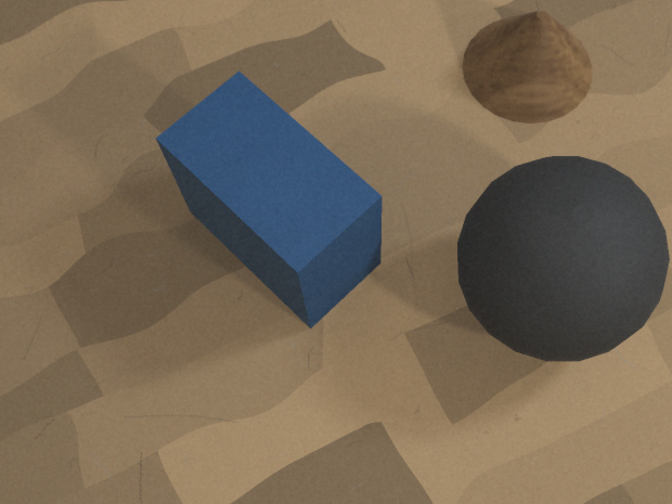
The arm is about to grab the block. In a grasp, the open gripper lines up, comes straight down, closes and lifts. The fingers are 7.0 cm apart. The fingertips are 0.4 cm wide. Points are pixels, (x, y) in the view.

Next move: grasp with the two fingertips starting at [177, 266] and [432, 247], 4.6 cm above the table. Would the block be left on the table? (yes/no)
yes
